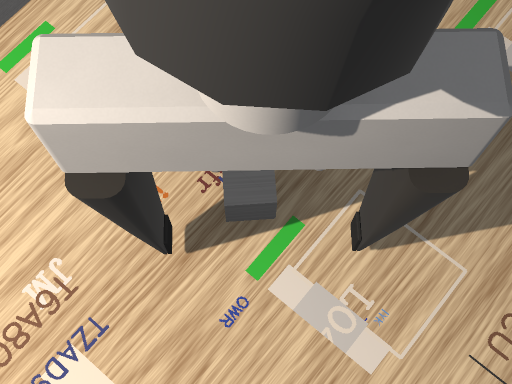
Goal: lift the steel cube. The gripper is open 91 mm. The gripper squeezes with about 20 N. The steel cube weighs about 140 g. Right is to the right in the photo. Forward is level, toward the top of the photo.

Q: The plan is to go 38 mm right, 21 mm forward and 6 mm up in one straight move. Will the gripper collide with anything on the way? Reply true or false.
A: true
